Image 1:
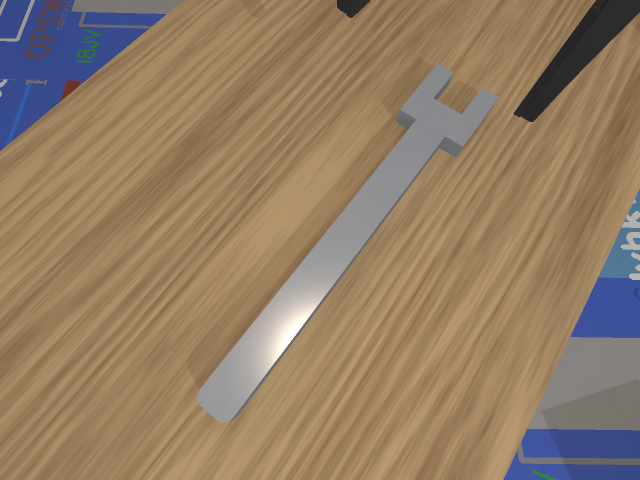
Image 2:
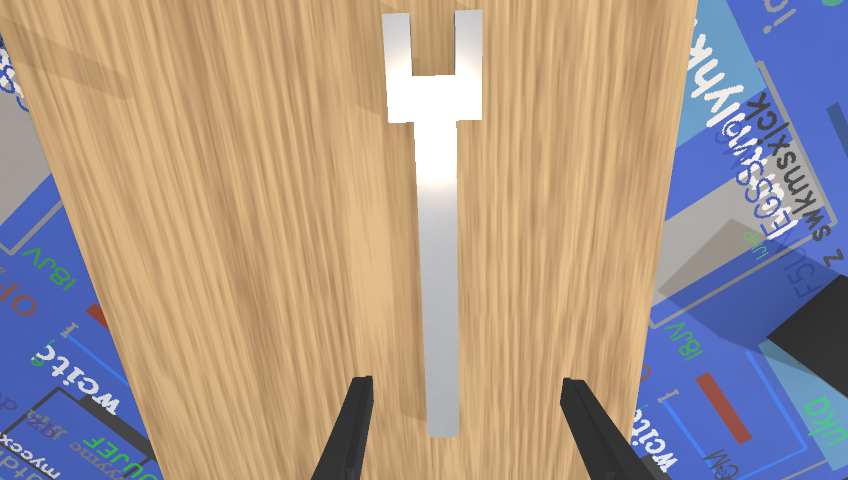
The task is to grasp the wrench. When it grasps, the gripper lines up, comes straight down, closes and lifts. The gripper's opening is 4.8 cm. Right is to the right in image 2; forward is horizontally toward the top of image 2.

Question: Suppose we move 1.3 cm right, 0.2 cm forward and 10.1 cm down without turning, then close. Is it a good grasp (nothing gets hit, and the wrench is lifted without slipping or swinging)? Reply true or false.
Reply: false

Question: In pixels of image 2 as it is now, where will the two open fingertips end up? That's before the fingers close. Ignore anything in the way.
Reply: (427, 242) and (526, 243)

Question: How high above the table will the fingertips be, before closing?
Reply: 0.5 cm

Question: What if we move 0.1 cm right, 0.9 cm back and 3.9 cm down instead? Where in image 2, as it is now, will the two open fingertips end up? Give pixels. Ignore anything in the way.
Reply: (390, 334) and (526, 335)

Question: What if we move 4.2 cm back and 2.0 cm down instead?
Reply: (386, 448) and (528, 450)
